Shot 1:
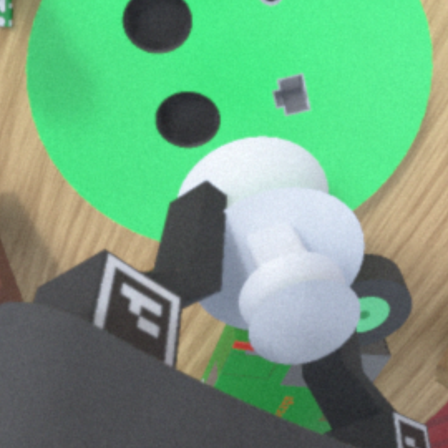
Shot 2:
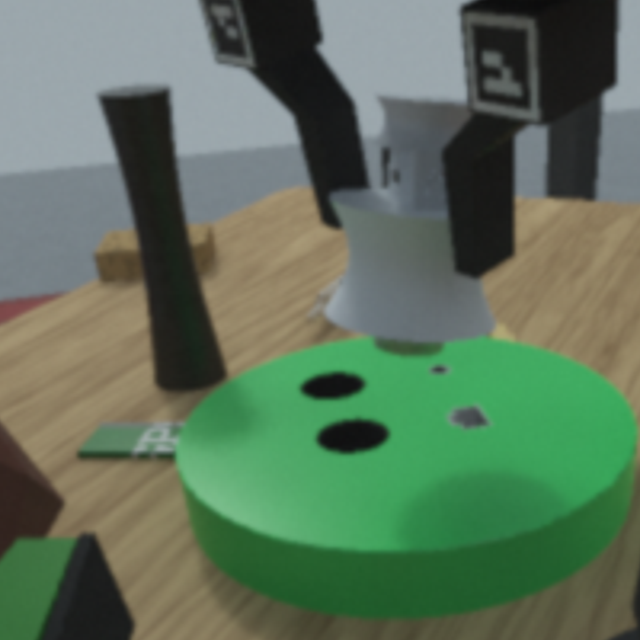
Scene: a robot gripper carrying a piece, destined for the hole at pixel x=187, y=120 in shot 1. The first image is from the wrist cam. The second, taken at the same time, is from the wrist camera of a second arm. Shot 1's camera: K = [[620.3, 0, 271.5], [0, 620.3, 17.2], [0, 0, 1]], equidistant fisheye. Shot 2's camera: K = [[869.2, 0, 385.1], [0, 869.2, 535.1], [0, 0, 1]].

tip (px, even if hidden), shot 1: (248, 193)
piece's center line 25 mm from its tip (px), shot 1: (270, 244)
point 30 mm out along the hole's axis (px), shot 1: (187, 176)
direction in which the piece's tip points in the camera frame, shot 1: [-0.24, -0.25, 0.94]
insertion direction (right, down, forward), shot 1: [-0.12, -0.35, 0.93]
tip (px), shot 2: (408, 346)
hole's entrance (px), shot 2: (352, 435)
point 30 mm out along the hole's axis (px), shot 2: (343, 330)
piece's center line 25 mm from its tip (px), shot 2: (417, 240)
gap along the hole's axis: 28.1 mm
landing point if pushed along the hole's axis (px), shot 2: (412, 447)
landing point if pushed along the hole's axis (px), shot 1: (240, 140)
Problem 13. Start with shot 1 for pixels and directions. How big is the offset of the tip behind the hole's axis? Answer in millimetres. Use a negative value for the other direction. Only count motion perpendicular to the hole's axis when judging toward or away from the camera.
8.5
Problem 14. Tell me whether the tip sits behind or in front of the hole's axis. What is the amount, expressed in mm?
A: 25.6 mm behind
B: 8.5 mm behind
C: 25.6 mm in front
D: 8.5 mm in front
B
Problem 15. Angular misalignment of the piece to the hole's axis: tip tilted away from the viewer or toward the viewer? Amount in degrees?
5.5 degrees away
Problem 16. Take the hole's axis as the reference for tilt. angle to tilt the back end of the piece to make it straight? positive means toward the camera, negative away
-5.5°
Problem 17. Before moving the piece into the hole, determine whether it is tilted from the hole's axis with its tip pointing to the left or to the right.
left
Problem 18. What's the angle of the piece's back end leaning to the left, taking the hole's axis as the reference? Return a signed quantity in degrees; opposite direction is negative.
-7.5
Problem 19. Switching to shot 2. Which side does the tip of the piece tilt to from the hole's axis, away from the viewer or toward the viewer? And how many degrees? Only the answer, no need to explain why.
5.3 degrees toward
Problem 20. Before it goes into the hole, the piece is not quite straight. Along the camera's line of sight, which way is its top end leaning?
Away from the camera
